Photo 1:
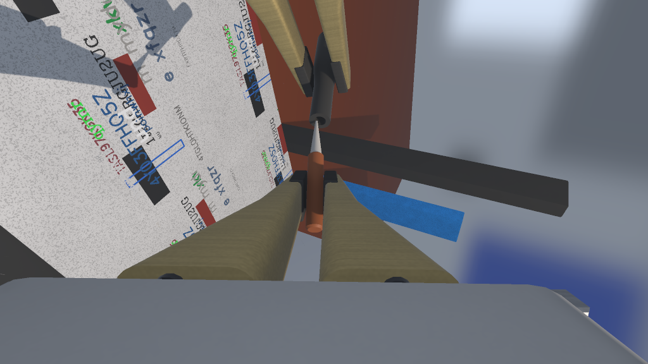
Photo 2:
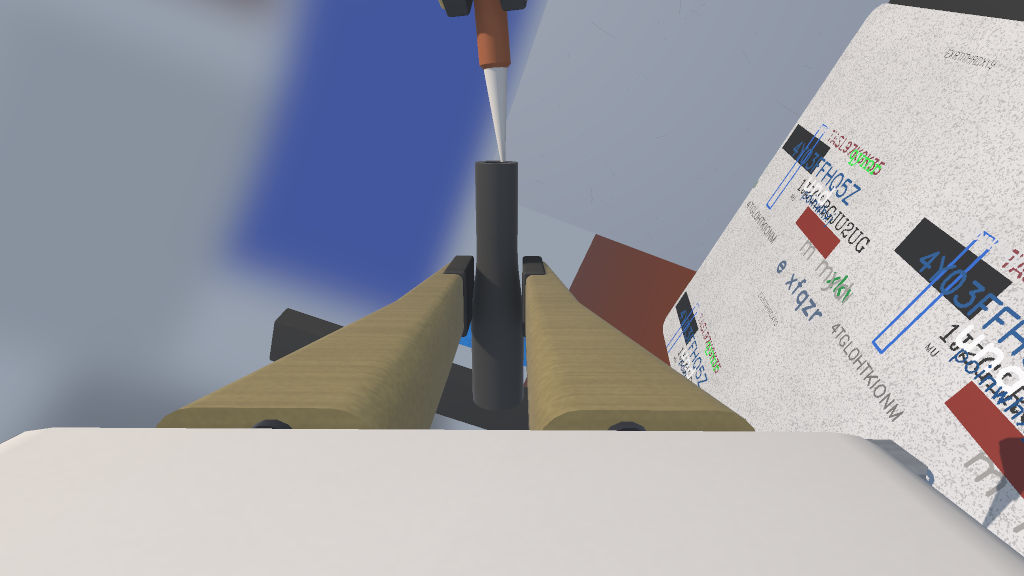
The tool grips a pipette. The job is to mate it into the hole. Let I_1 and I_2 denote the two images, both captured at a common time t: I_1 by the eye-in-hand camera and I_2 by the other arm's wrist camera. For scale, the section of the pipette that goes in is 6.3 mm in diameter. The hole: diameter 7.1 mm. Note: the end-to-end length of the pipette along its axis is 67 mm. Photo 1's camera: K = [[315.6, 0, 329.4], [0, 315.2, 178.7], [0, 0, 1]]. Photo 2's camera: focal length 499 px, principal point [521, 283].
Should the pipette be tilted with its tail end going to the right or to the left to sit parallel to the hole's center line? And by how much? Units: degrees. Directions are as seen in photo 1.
left, 5°
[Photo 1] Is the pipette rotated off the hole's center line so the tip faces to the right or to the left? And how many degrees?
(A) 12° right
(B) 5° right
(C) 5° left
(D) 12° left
C
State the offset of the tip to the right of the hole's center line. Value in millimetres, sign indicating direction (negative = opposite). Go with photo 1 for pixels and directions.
-1.8
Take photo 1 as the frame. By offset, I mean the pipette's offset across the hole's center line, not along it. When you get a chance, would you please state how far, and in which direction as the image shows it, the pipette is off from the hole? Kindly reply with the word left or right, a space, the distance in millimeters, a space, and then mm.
left 1.8 mm
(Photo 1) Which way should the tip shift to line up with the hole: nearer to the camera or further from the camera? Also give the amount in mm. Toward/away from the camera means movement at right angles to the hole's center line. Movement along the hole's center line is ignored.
nearer, 0.4 mm
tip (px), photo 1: [316, 121]
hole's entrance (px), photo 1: [319, 120]
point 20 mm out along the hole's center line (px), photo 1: [316, 148]
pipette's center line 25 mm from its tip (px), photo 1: [315, 156]
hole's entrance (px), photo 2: [496, 162]
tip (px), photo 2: [503, 161]
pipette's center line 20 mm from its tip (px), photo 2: [496, 85]
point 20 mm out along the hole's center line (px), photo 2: [495, 85]
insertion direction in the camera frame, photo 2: [-0.01, 0.95, 0.31]
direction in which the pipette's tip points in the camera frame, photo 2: [0.07, 0.95, 0.30]
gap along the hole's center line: 0.2 mm
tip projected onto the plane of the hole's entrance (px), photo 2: [503, 162]
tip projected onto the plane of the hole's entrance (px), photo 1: [316, 121]
